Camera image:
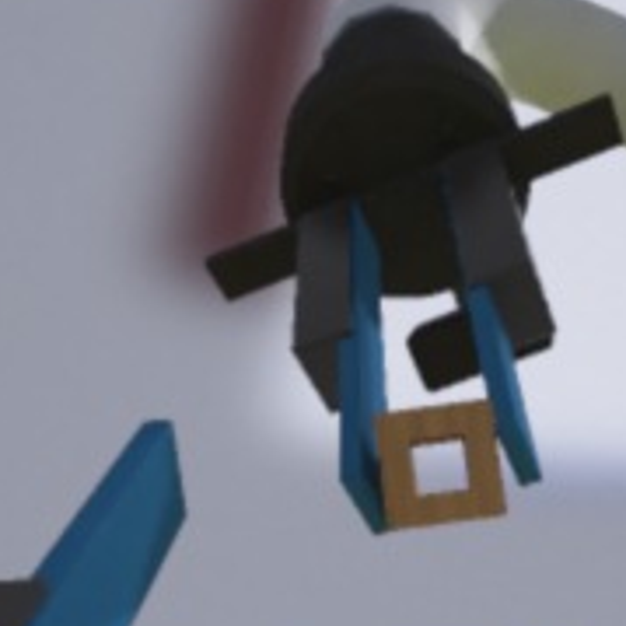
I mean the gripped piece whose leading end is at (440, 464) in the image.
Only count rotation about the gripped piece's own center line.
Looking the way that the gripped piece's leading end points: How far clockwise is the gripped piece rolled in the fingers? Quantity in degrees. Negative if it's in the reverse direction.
-11
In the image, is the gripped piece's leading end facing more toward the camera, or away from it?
Toward
